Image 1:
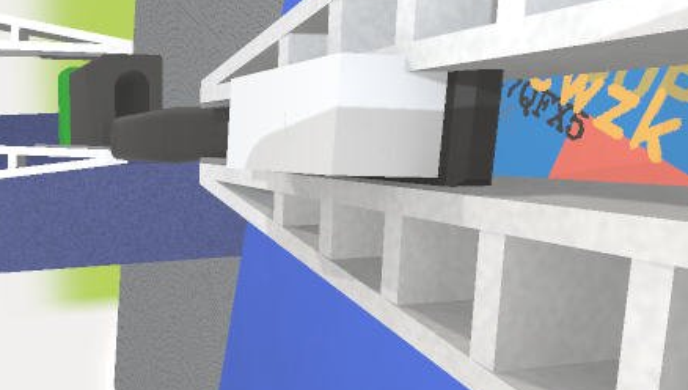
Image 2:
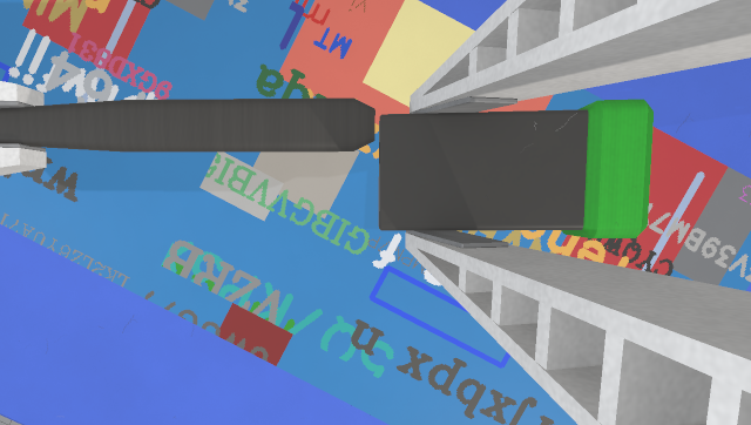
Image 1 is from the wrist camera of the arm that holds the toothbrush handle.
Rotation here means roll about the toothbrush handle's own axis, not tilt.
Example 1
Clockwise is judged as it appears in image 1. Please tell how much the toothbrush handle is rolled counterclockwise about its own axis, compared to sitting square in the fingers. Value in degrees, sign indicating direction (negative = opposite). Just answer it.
-2.5

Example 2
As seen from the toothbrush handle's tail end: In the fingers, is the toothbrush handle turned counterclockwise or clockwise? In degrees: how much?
Clockwise, 2.5 degrees

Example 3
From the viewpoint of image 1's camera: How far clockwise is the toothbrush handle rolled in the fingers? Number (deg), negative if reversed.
2.5
